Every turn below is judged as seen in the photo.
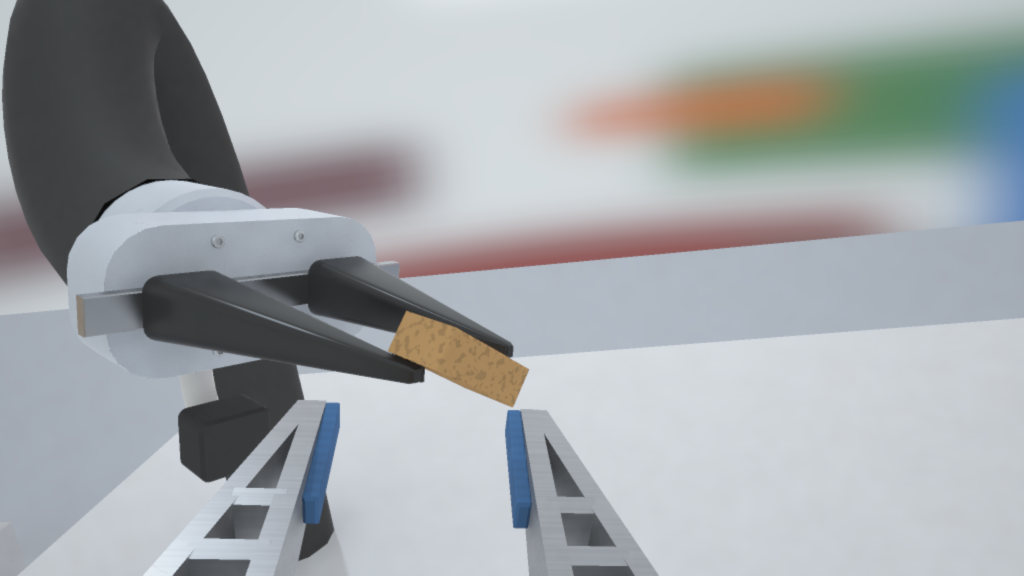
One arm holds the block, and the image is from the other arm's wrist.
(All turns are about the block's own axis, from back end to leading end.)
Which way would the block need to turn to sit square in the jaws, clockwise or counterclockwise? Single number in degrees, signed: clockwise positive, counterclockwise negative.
-29.7
